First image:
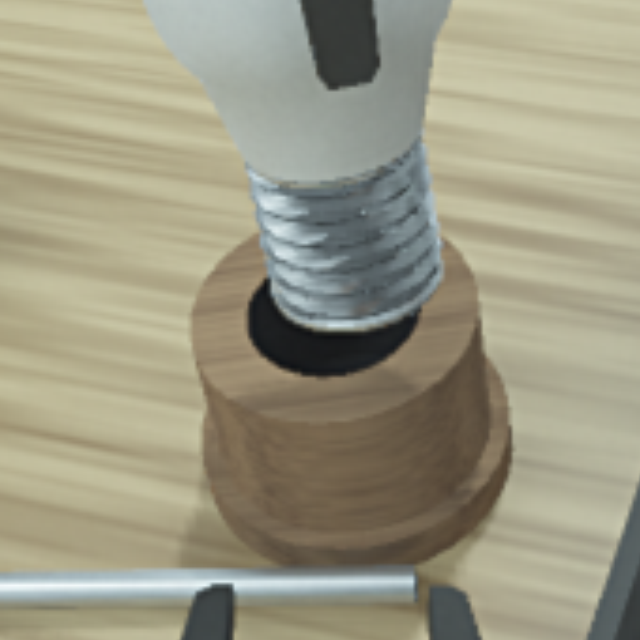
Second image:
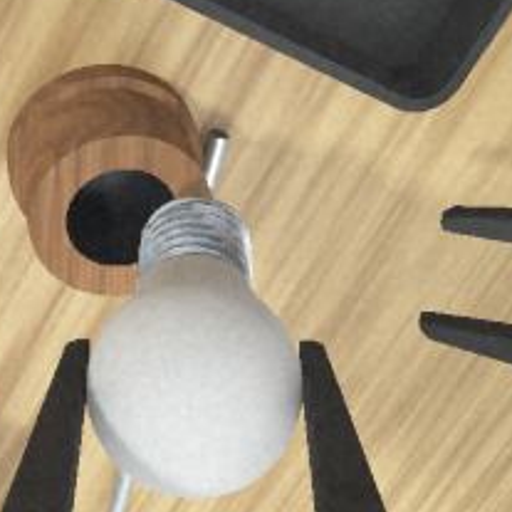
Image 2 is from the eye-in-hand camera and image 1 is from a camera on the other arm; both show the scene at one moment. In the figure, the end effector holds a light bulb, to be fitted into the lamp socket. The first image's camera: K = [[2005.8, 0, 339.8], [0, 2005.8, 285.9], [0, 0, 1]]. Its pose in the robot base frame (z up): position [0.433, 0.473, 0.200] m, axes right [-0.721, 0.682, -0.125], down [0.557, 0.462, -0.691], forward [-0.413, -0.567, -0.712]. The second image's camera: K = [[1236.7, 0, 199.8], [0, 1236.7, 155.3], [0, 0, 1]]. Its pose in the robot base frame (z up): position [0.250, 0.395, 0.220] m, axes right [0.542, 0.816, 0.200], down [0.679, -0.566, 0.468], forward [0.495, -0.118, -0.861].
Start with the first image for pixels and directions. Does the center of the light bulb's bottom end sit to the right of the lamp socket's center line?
Yes

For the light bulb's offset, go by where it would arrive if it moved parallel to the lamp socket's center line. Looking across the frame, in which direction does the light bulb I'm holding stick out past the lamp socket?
To the right.

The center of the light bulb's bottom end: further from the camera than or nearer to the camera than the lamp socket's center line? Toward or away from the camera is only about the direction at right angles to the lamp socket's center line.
Nearer

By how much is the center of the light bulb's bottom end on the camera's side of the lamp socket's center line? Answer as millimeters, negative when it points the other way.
9.4

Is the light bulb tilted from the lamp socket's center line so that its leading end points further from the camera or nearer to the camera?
Nearer

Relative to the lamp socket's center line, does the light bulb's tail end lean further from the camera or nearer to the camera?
Further

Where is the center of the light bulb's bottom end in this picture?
[359, 284]

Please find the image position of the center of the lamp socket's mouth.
[333, 310]

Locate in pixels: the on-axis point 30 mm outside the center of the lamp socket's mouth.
[291, 90]

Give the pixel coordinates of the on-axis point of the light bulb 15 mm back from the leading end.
[334, 150]

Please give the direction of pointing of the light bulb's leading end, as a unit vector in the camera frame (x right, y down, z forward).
[0.15, 0.82, 0.56]

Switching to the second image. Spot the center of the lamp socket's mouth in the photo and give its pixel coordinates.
[122, 218]

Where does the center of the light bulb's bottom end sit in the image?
[195, 240]

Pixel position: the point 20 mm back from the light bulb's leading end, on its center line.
[194, 317]

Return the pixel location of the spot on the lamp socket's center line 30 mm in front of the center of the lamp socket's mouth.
[153, 327]

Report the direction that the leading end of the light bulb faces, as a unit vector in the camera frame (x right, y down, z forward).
[0.00, -0.48, 0.88]

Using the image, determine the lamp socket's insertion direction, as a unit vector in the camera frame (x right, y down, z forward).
[-0.20, -0.47, 0.86]

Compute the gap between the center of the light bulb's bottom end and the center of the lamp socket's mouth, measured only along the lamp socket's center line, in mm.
12.8

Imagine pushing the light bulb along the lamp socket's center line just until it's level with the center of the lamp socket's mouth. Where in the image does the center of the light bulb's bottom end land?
[179, 199]

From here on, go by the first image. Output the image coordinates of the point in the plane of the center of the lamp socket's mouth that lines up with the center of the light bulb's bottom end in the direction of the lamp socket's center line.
[374, 372]

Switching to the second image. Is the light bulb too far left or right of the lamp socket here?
right

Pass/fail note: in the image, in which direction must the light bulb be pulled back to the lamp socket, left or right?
Left
